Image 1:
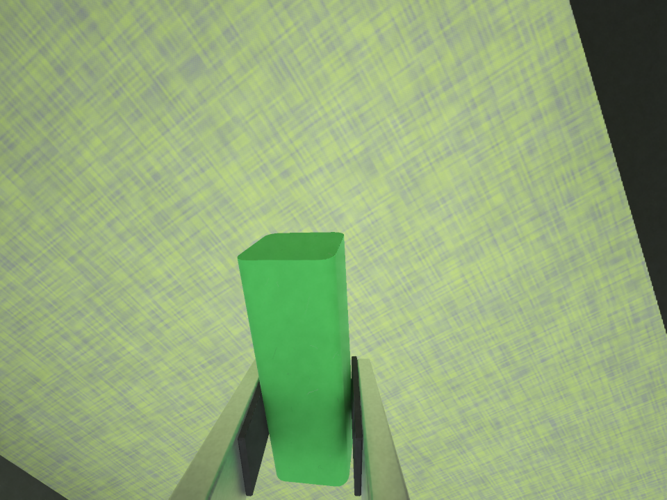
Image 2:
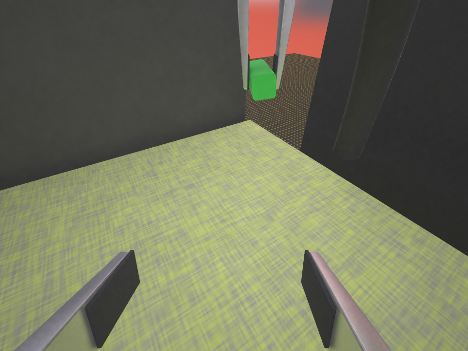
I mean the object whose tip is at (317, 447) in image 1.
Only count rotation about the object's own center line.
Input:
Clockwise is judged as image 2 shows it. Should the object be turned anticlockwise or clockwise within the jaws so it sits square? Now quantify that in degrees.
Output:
Clockwise, 7.1°

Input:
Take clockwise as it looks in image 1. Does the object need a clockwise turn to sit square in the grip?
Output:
No

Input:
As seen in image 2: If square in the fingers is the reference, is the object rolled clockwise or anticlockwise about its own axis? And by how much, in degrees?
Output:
Anticlockwise, 7.1°

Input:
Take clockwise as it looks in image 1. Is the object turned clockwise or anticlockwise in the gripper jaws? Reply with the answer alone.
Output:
Clockwise
